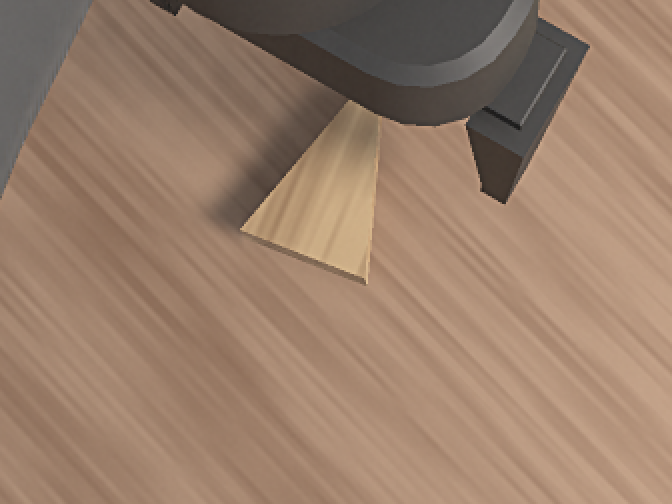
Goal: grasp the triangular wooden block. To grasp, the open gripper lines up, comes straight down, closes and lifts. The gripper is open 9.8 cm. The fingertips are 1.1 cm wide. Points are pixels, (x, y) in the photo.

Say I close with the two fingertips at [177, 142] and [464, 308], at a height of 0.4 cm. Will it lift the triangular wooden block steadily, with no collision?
Yes
